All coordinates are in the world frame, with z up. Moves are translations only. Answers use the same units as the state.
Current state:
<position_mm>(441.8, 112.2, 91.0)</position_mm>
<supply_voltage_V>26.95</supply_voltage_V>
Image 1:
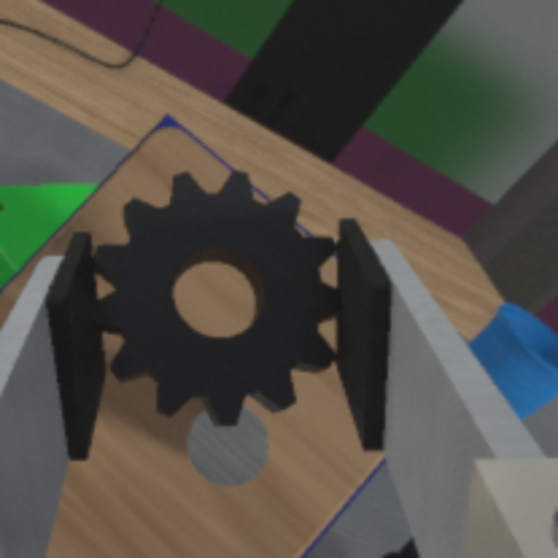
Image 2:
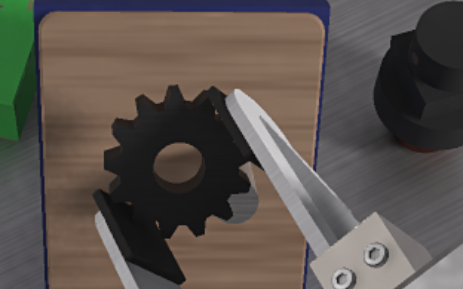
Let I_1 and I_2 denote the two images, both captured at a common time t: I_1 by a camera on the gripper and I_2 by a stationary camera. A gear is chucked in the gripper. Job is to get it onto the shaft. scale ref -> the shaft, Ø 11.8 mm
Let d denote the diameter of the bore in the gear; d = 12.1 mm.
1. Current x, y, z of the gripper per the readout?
(441.8, 112.2, 91.0)

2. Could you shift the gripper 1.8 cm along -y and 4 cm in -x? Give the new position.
(401.8, 94.2, 91.0)
